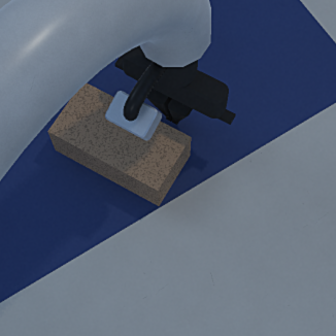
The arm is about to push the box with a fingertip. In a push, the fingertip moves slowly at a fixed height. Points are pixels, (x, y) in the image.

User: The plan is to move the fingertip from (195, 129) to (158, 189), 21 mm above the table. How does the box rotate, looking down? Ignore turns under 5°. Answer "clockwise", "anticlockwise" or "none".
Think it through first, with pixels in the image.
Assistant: In the image, it goes mostly down.
The center of mass is at (121, 143).
The push's line passes right of the center of mass.
Pushing down, right of the center of mass, turns it clockwise.
Answer: clockwise
